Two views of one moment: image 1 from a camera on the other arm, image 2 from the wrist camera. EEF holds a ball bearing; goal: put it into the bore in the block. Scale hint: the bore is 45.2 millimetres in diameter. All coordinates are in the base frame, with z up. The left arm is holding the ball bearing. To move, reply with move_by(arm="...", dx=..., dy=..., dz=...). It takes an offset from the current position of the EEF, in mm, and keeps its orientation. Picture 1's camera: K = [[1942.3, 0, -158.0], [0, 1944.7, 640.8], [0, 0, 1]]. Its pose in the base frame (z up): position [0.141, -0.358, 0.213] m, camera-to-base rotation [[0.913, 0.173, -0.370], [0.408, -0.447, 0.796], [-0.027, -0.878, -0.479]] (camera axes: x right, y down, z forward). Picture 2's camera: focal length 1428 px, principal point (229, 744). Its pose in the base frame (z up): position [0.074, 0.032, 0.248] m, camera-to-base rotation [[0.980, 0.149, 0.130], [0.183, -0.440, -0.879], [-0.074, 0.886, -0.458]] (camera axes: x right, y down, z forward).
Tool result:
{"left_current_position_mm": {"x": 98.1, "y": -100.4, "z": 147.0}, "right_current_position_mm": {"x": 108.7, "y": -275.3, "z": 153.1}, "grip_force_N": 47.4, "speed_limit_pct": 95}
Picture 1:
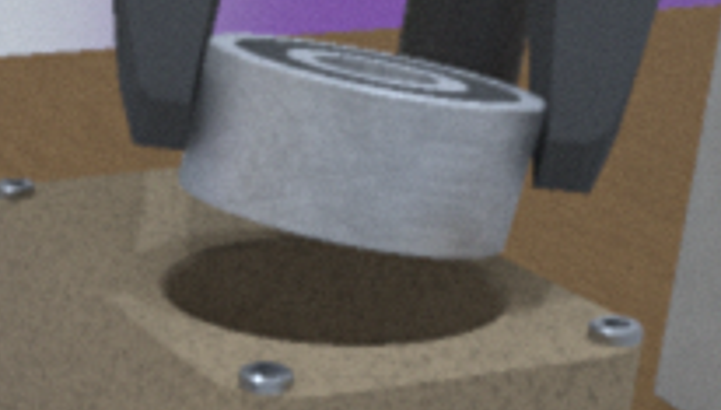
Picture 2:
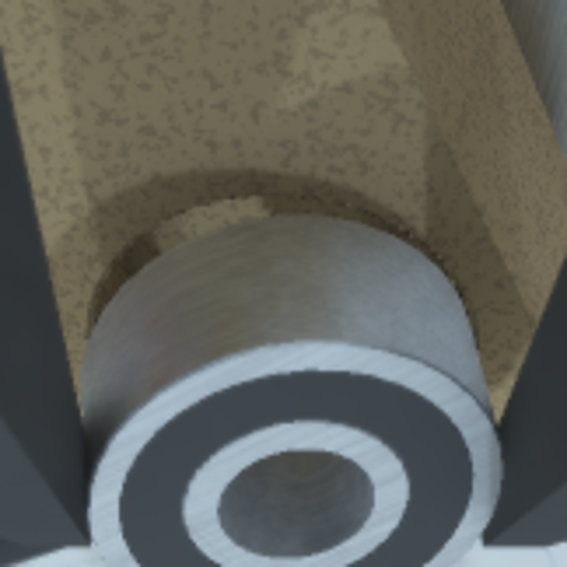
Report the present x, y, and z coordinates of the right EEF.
{"x": 108.7, "y": -275.3, "z": 153.1}

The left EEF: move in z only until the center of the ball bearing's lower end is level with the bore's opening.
move_by(arm="left", dx=0.0, dy=0.0, dz=-9.3)

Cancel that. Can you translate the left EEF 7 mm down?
move_by(arm="left", dx=0.0, dy=0.0, dz=-7.0)
